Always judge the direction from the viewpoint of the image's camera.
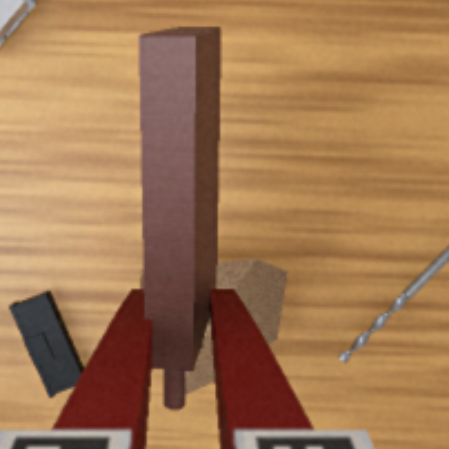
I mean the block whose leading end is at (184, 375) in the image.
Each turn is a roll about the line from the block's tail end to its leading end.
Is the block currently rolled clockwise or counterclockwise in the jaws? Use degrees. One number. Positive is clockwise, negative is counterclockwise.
9
